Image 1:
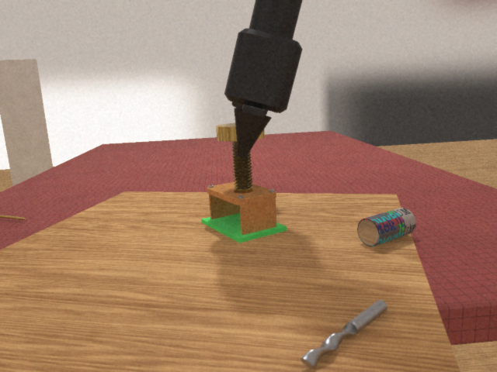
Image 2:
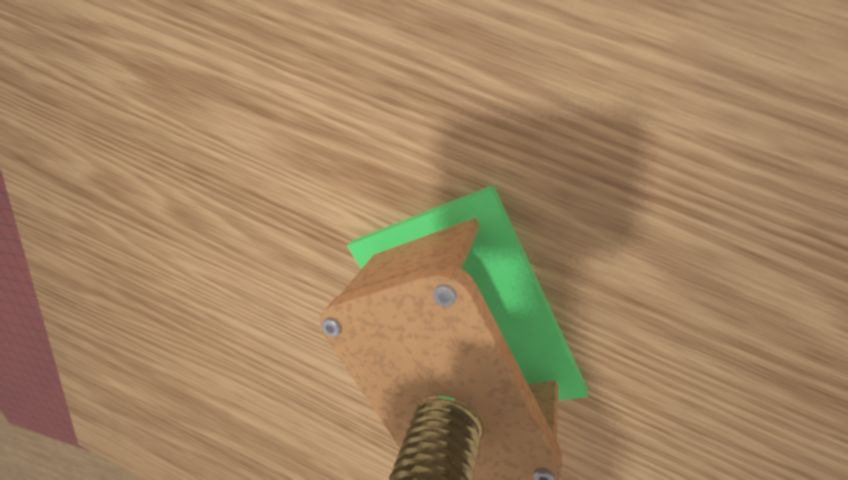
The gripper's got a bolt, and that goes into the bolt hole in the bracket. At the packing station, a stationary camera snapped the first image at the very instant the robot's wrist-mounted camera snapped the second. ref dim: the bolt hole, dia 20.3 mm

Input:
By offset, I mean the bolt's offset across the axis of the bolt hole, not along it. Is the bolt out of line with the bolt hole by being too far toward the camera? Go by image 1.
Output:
No
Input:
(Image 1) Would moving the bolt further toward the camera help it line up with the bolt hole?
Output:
Yes
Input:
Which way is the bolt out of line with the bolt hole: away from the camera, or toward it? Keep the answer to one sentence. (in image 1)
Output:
It is out of line away from the camera.
